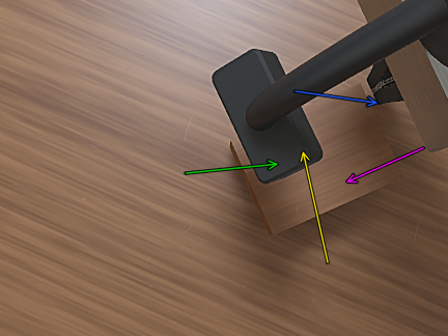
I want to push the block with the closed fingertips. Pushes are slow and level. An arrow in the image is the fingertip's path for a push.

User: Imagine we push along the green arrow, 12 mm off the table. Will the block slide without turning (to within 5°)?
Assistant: Yes

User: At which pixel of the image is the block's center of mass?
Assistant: (312, 161)

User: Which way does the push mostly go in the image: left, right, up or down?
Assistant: right

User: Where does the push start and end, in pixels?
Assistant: From (185, 173) to (276, 164)
